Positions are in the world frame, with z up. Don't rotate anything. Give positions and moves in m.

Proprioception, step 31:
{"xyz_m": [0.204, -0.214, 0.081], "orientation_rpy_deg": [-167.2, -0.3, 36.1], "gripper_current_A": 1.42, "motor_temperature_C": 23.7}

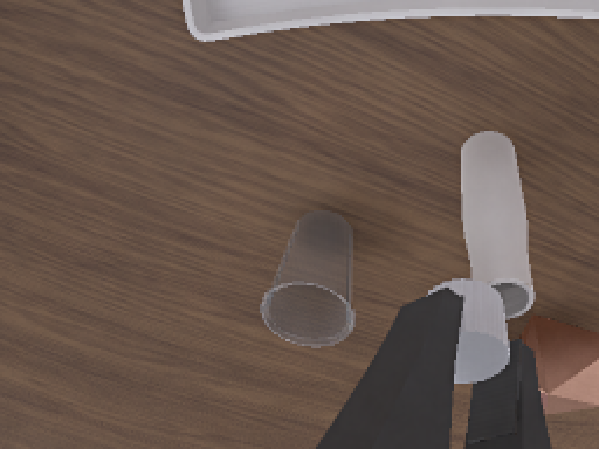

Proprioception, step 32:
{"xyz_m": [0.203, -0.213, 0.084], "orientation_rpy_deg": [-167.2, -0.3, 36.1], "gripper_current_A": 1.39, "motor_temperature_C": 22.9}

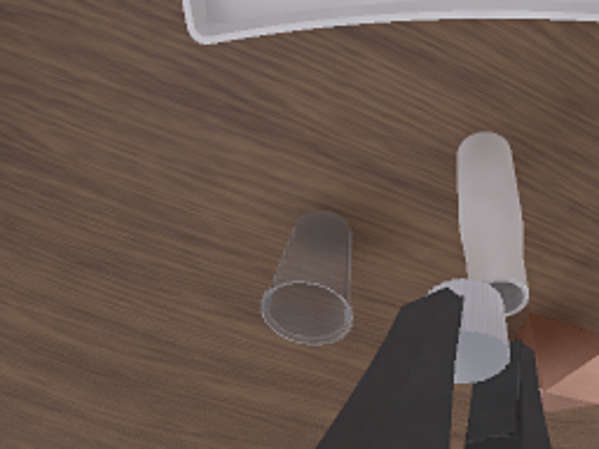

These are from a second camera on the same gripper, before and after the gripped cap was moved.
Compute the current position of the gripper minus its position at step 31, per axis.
[-0.001, 0.001, 0.003]
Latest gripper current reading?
1.39 A
